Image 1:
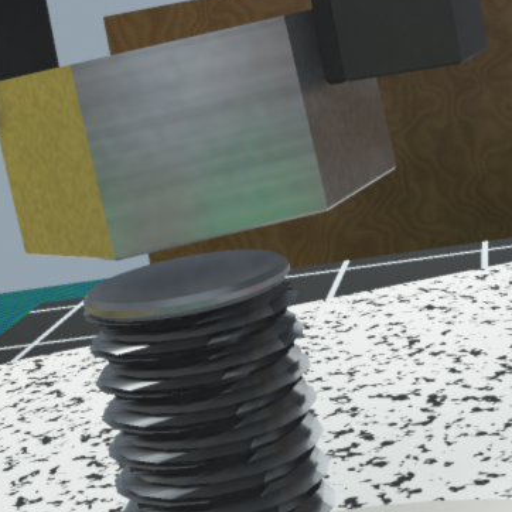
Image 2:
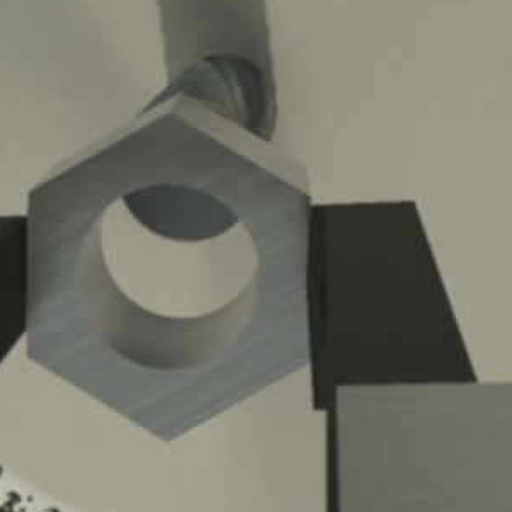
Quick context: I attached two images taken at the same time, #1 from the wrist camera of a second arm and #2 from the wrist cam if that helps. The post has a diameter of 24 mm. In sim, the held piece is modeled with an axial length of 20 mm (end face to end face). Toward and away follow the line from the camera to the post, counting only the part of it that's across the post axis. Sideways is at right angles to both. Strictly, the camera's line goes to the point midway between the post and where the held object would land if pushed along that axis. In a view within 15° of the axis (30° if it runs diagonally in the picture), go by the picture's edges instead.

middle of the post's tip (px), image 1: (184, 274)
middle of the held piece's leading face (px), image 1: (212, 211)
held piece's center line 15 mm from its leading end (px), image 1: (183, 86)
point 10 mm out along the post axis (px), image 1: (168, 186)
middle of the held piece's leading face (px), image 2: (181, 236)
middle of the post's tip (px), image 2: (185, 170)
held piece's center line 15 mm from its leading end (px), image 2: (171, 265)
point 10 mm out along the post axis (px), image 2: (177, 184)
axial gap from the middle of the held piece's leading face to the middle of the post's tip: 5 mm
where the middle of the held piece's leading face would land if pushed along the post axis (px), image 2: (185, 227)
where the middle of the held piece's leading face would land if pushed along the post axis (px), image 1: (220, 254)
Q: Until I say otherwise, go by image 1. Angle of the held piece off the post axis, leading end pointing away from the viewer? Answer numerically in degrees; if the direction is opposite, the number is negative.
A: -1
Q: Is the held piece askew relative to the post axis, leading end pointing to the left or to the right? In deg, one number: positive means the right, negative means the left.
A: 2
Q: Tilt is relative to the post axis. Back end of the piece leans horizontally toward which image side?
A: Left
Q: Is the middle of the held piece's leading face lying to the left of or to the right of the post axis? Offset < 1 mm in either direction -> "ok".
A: right
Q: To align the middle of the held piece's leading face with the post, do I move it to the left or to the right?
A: left
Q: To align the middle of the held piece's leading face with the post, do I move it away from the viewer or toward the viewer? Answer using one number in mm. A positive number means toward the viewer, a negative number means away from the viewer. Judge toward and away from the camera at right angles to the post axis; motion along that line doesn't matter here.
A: 8
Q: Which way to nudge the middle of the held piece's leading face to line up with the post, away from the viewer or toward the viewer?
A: toward
